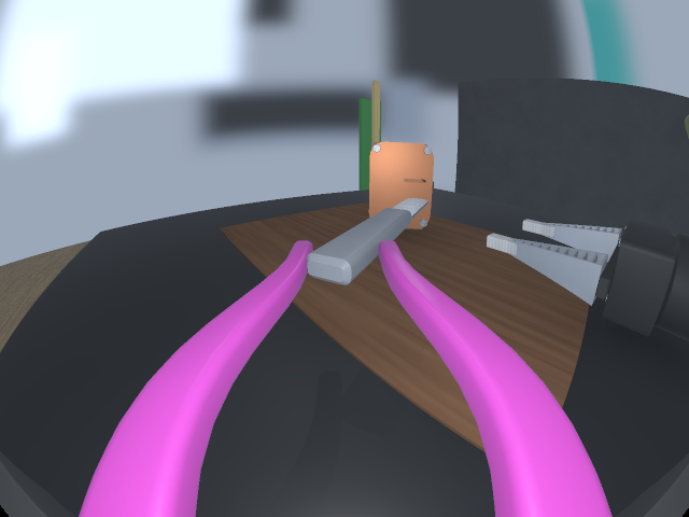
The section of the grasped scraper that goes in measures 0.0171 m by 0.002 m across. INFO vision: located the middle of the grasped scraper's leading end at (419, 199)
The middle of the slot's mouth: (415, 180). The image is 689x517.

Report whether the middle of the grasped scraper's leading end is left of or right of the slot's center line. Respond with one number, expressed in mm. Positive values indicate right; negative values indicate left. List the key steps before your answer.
Tip at (419, 199), slot at (415, 180)
Gap along the axis ≈ 4.3 mm
Pushed straight in, it lands at (419, 198)
Its miss has a component of 4.9 px right
Scale that way ≈ 1.2 px/mm
Offset = 4.9 / 1.2 = 4.1 mm
Answer: 4.1
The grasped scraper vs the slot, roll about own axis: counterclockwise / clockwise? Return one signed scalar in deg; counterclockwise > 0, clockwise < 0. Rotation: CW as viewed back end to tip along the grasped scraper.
0
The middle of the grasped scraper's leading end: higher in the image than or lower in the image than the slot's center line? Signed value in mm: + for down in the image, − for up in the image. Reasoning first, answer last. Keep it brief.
Tip at (419, 199), slot at (415, 180)
Gap along the axis ≈ 4.3 mm
Pushed straight in, it lands at (419, 198)
Its miss has a component of 17.4 px down in the image
Scale that way ≈ 1.2 px/mm
Offset = 17.4 / 1.2 = 14.5 mm
Answer: 14.5
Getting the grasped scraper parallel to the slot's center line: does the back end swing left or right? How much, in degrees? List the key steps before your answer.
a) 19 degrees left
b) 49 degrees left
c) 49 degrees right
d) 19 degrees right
Tip at (419, 199)
50 mm back along its center line: (404, 211)
If it were straight, that would be at (429, 212)
The difference has a component of 24.8 px left
At about 1.55 px/mm, that's 24.8 / 1.55 = 16.0 mm
Its back end leans asin(16.0 / 50) = 19° that way, so its tip points right
Answer: d
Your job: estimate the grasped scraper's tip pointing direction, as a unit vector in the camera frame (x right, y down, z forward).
[0.45, -0.32, 0.83]
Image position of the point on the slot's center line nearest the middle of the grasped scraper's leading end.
(415, 181)
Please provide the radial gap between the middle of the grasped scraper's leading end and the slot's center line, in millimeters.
15.0
